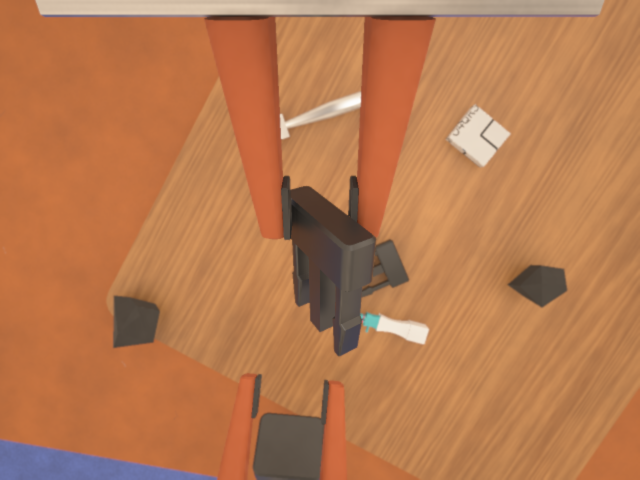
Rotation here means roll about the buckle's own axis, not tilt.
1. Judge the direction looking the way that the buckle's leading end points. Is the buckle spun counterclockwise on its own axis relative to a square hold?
yes
